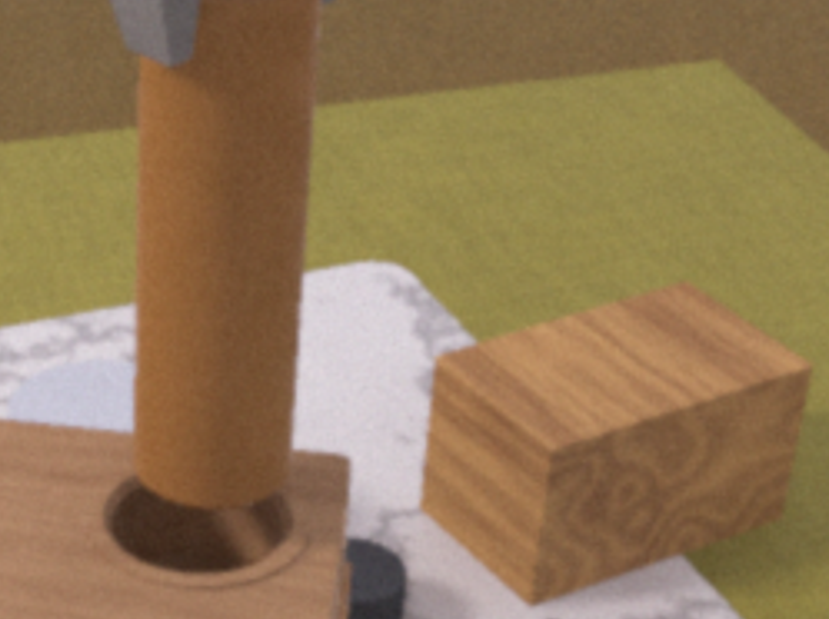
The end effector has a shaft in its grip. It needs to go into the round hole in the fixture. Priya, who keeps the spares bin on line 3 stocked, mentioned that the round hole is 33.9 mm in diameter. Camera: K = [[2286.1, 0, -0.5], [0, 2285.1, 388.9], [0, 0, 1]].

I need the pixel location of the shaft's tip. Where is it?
x=211, y=469
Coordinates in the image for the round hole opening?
x=197, y=516
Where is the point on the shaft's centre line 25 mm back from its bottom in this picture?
x=215, y=362
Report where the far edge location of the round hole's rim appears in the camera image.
x=199, y=467
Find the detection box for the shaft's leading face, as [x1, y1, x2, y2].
[142, 431, 280, 509]
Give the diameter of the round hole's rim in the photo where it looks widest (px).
172
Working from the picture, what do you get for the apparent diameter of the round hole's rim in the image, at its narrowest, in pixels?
100
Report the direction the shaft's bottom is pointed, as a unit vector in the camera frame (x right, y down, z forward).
[0.02, 0.84, 0.54]
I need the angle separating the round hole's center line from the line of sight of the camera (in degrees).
54
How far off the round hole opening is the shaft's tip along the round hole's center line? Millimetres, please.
7 mm
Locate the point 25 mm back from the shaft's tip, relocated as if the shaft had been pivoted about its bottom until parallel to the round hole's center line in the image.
x=215, y=362
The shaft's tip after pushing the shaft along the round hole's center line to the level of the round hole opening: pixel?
x=210, y=498
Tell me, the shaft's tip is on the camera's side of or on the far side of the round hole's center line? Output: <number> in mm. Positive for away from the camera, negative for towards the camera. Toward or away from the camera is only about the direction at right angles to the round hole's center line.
6
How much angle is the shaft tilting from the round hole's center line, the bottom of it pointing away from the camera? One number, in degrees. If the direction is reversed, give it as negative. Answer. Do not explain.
0
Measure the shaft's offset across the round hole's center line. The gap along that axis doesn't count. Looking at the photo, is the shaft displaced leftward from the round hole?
No
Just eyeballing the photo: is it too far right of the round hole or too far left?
It's too far right.
